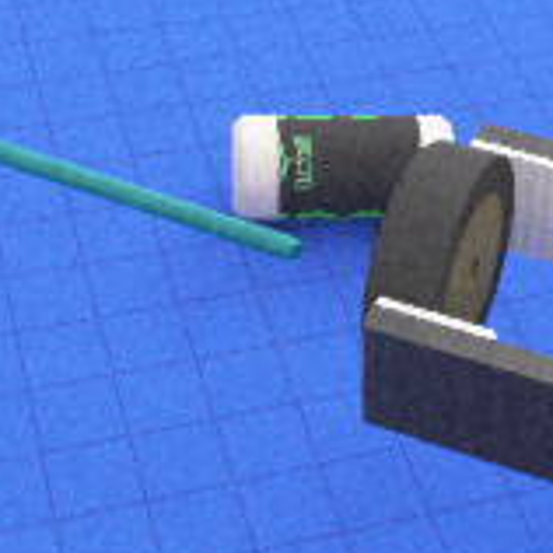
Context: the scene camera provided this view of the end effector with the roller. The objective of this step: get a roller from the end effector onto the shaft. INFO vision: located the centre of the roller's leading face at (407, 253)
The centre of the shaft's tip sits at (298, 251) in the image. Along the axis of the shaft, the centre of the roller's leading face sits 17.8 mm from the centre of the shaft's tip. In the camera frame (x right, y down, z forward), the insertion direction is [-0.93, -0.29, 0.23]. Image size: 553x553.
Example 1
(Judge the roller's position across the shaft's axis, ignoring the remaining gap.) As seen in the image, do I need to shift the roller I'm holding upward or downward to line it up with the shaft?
downward
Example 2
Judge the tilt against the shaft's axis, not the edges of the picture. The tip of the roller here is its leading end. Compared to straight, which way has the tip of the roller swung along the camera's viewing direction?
Away from the camera
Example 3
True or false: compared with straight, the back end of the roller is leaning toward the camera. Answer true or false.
true
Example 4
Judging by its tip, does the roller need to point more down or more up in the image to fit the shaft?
up
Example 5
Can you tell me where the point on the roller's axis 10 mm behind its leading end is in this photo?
(466, 270)
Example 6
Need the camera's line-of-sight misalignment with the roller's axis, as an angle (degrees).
73.6 deg
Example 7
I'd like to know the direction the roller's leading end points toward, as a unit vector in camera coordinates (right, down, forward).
[-0.93, -0.25, 0.27]
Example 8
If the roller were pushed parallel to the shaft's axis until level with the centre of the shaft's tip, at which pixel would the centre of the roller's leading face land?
(305, 220)
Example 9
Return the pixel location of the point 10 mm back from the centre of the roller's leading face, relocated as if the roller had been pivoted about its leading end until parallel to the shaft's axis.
(466, 272)
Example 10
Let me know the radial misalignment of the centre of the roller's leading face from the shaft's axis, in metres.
0.005 m
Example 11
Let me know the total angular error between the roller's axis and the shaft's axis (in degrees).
3.1 deg
